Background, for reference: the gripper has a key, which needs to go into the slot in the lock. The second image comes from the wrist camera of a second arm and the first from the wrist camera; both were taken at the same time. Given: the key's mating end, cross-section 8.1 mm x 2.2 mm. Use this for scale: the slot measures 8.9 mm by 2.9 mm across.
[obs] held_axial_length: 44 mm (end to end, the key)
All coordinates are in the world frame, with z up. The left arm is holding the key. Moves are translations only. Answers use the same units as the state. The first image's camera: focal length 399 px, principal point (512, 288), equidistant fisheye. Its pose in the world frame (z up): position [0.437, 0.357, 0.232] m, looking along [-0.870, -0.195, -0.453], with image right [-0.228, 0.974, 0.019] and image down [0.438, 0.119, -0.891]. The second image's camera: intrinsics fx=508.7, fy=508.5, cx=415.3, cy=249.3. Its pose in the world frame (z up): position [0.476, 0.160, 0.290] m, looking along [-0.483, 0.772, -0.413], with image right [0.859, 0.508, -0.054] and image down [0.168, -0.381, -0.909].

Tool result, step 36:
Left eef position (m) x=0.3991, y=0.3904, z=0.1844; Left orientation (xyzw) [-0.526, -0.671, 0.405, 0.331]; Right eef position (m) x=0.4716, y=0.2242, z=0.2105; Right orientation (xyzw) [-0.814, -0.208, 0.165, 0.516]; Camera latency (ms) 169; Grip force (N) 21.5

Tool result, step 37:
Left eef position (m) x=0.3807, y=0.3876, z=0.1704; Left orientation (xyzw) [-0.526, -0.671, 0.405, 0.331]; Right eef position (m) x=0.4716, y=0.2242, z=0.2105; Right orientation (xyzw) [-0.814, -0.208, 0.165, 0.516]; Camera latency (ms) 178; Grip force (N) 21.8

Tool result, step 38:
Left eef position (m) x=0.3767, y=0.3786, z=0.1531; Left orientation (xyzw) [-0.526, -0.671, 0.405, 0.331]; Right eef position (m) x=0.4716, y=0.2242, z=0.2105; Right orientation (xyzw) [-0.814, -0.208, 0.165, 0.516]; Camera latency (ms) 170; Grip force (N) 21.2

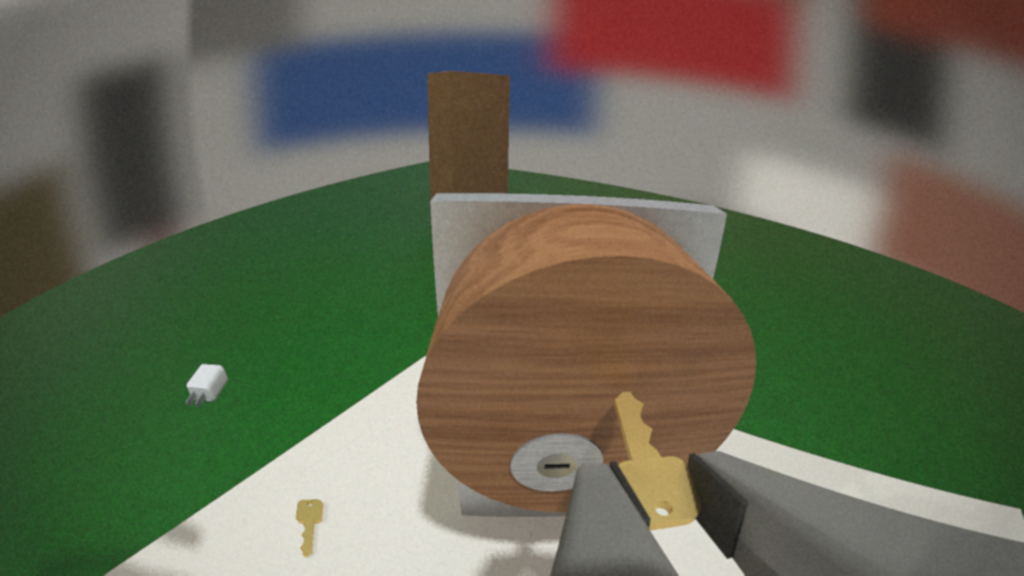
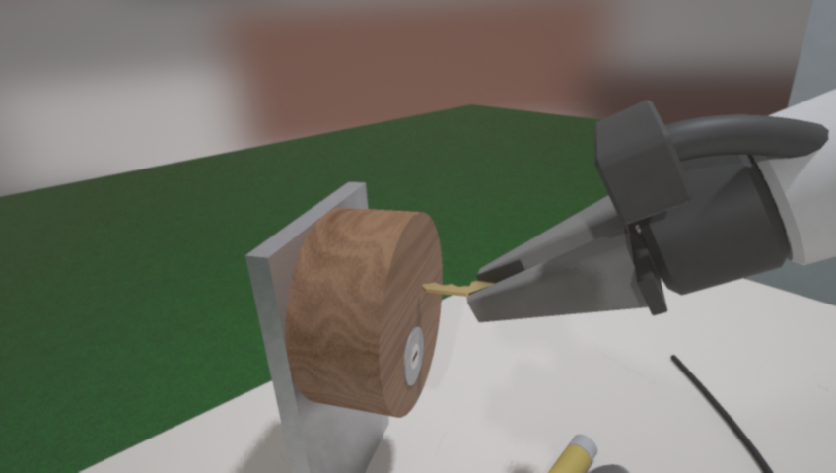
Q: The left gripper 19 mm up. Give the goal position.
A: x=0.3767, y=0.3786, z=0.1721
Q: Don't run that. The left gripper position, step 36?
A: x=0.3991, y=0.3904, z=0.1844
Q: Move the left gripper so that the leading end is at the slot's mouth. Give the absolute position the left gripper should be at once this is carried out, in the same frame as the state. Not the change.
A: x=0.3794, y=0.3617, z=0.1183
